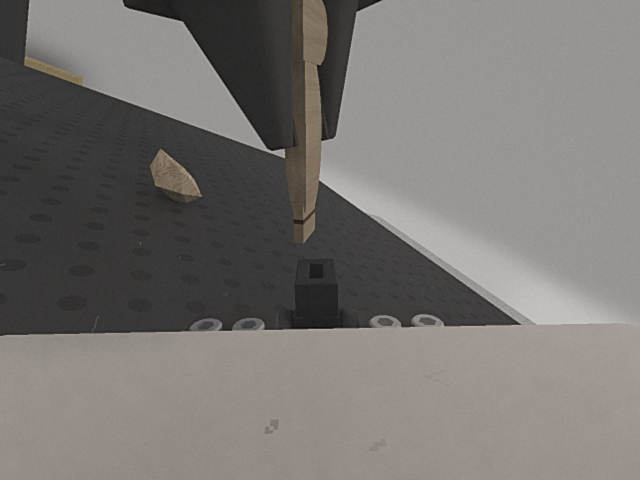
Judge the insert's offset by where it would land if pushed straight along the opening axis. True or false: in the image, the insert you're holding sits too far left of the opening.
True
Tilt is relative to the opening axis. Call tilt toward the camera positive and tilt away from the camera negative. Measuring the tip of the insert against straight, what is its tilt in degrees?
-9°
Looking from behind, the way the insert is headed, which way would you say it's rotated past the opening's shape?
Clockwise.
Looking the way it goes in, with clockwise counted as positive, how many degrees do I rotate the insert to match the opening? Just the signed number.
-18
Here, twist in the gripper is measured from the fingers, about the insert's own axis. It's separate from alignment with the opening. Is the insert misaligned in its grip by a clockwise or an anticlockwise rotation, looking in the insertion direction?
Anticlockwise
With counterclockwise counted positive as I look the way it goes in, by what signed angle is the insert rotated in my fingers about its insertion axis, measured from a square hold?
14°
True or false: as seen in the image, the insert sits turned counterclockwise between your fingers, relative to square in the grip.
True
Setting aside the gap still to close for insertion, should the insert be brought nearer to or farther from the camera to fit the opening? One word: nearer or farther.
nearer
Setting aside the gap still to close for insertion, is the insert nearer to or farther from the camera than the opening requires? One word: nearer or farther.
farther
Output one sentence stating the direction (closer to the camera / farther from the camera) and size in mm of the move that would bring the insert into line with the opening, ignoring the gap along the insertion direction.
Move it 2.9 mm closer to the camera.
